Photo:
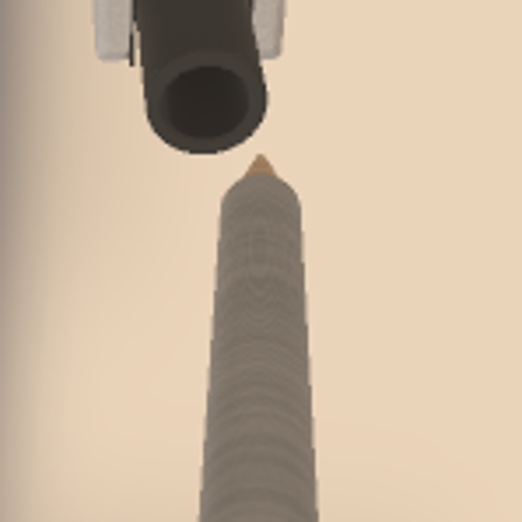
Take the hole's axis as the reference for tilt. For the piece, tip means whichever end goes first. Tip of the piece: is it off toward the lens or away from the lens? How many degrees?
Away from the lens, 17°
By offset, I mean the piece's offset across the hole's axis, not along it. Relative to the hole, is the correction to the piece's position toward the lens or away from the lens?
Toward the lens
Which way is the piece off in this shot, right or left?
It's off to the right.
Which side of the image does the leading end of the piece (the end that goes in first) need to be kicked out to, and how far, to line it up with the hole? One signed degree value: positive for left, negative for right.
4°
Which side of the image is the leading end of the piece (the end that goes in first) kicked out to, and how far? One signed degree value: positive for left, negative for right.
-4°
